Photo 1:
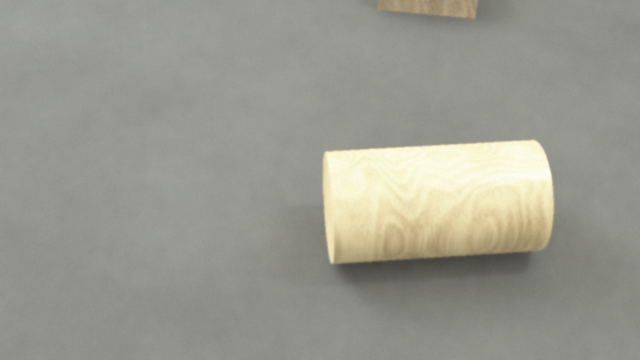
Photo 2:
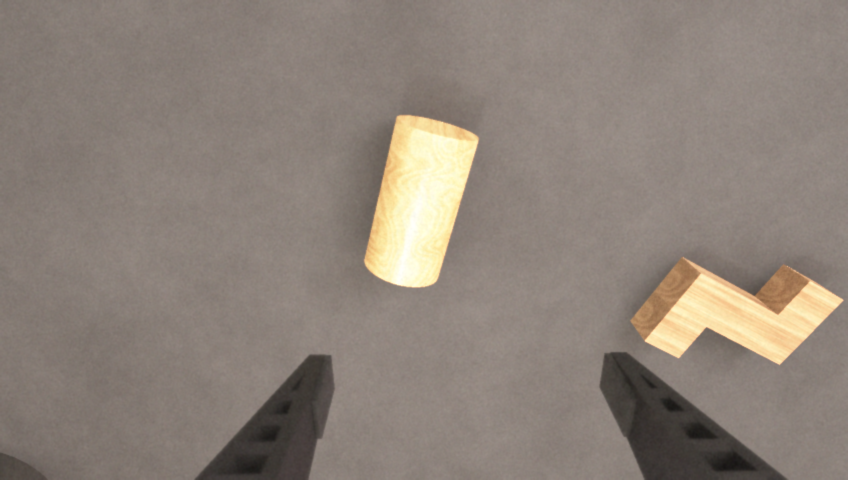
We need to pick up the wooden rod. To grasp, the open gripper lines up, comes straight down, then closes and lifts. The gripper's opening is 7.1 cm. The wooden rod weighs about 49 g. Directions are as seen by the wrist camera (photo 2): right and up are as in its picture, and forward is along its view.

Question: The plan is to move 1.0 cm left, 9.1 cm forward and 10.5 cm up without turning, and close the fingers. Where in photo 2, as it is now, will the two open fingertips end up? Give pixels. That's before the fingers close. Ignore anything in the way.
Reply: (348, 84) and (506, 82)

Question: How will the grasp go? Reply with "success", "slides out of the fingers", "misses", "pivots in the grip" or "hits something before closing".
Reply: misses
